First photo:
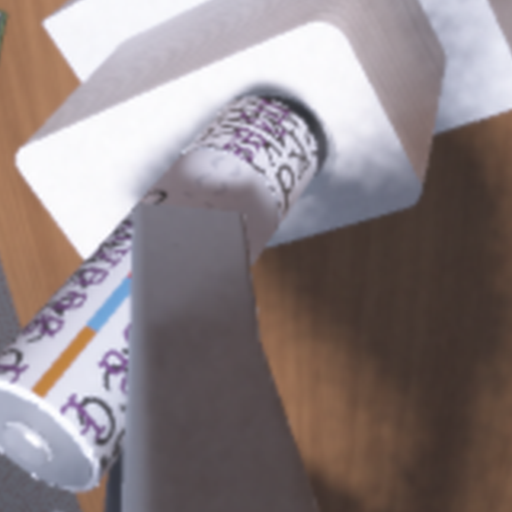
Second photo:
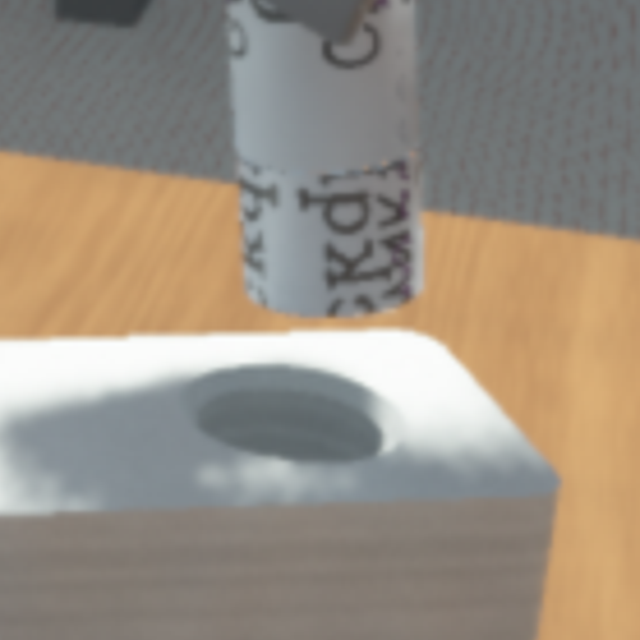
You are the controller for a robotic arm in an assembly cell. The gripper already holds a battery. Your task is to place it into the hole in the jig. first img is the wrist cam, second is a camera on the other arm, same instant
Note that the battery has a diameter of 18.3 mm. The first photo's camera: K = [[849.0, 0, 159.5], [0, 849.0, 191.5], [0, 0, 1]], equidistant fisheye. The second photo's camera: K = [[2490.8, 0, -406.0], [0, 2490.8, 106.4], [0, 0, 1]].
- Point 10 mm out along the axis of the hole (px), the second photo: [301, 324]
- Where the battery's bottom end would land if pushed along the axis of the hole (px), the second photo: [322, 384]
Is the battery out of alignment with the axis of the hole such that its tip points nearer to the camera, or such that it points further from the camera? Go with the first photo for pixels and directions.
Nearer
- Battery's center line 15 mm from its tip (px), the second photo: [327, 153]
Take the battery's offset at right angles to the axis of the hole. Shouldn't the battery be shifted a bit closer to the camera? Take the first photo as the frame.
No
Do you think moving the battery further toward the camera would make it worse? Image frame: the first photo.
Yes
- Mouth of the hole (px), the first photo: [273, 147]
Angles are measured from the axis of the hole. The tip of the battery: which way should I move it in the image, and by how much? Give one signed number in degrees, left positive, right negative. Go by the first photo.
7.1°
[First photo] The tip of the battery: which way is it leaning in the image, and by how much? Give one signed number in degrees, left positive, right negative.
-7.1°
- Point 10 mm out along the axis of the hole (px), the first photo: [258, 178]
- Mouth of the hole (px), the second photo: [292, 411]
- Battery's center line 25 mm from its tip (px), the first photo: [194, 235]
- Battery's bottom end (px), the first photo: [265, 145]
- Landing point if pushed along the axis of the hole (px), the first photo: [283, 111]
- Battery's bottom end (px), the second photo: [333, 287]
